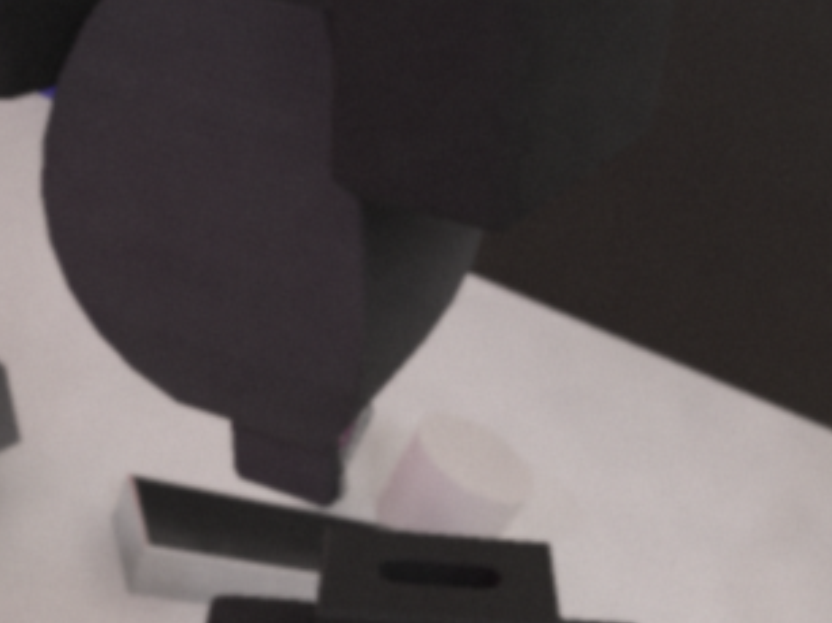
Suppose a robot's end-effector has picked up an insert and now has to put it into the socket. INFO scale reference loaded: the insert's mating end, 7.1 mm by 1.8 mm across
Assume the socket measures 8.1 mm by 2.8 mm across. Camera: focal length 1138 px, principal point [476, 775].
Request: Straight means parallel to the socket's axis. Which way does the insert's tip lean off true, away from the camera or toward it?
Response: Away

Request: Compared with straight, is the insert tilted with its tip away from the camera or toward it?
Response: It's tilted with its tip away from the camera.

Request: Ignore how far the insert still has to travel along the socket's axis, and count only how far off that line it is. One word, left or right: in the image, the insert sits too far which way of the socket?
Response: left

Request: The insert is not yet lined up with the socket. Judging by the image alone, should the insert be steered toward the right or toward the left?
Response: Toward the right

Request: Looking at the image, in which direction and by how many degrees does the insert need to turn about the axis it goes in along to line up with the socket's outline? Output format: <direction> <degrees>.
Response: counterclockwise 23

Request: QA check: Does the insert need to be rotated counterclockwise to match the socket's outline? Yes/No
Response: Yes
